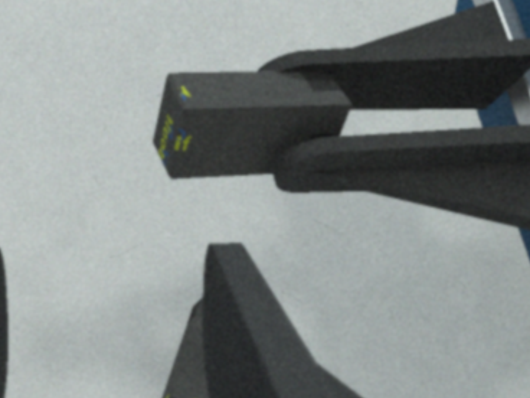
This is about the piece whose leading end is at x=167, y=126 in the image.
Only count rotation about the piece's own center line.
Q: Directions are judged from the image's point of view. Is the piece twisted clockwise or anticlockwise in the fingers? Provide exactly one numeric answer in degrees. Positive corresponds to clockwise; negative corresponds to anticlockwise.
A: -23
